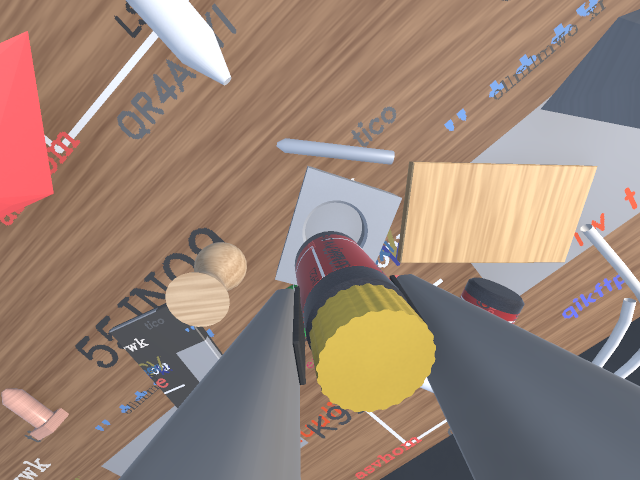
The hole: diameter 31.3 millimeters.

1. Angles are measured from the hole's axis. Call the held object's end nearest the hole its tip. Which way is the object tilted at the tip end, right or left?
Left
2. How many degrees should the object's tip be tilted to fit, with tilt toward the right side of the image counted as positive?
5.6°
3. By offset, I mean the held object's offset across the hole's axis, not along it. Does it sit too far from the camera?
Yes.
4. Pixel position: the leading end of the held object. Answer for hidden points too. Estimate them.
[328, 262]
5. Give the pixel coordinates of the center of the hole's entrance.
[335, 233]
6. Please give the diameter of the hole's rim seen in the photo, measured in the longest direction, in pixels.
60
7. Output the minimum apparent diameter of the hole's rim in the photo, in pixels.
57
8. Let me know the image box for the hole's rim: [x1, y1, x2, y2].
[305, 203, 365, 260]
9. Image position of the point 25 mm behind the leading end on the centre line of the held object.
[341, 289]
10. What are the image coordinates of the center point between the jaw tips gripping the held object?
[345, 298]
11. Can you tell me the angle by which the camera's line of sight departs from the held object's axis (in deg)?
24.6
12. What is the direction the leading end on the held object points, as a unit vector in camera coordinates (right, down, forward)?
[-0.15, -0.30, 0.94]
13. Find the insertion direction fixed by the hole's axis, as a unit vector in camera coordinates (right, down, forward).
[-0.06, -0.32, 0.94]
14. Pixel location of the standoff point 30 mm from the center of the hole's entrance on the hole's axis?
[343, 254]
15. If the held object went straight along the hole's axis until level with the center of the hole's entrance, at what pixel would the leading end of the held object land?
[324, 243]
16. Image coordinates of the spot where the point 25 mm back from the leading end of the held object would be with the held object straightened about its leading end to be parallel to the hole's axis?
[334, 290]
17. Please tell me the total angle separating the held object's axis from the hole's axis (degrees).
5.6
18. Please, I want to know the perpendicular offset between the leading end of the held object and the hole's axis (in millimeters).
8
